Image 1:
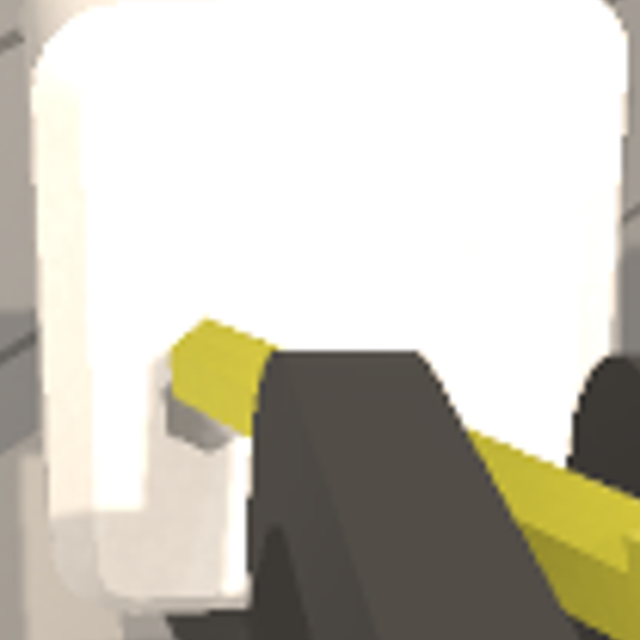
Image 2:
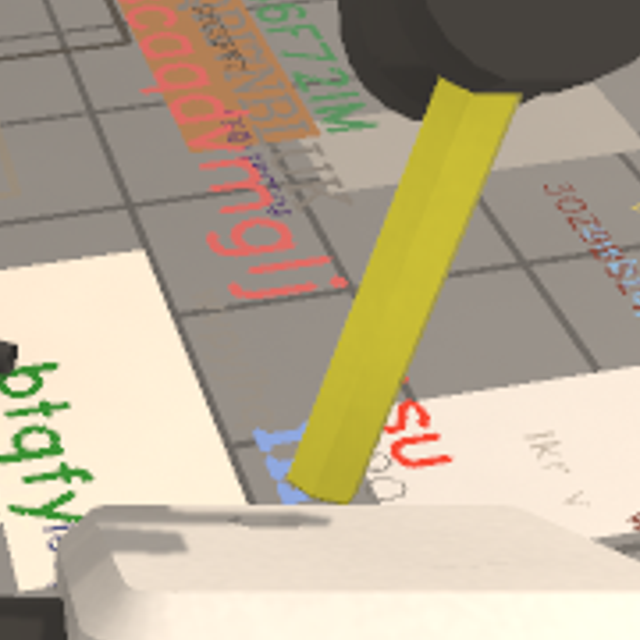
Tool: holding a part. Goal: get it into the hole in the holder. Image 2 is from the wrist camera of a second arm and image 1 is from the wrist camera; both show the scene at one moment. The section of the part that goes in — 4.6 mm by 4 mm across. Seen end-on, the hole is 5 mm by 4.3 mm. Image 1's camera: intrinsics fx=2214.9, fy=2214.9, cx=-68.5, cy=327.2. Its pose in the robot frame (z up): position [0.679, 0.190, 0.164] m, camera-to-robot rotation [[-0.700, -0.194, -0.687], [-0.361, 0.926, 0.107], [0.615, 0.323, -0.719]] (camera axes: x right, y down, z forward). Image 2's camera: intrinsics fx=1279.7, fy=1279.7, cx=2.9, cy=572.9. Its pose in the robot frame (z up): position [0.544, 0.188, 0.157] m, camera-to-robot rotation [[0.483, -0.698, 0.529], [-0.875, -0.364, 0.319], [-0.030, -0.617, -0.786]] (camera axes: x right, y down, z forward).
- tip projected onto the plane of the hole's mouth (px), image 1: [205, 347]
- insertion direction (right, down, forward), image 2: [0.00, 0.97, 0.24]
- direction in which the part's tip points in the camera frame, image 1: [-0.23, -0.15, 0.96]
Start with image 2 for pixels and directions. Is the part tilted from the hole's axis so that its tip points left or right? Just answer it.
left
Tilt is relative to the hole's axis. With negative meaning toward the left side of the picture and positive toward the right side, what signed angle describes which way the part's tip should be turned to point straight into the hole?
+17°
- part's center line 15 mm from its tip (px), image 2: [415, 251]
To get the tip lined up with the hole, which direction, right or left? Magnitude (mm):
left, 3.1 mm
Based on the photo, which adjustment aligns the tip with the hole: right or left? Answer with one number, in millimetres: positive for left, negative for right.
3.1
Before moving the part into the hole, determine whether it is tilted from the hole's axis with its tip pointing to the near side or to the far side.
far side
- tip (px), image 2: [320, 490]
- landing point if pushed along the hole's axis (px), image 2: [318, 520]
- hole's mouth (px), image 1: [209, 407]
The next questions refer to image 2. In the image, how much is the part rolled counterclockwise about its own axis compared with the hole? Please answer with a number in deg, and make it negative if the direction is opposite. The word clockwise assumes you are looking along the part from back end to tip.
3
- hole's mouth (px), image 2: [267, 521]
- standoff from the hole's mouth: 1.9 mm
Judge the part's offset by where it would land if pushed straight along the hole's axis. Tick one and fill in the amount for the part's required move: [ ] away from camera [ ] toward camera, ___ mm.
Toward camera, 1.0 mm
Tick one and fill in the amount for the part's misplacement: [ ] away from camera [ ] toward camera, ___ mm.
Away from camera, 1.0 mm
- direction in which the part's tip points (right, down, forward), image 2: [-0.24, 0.86, 0.46]
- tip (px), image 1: [209, 364]
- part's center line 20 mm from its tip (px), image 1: [392, 452]
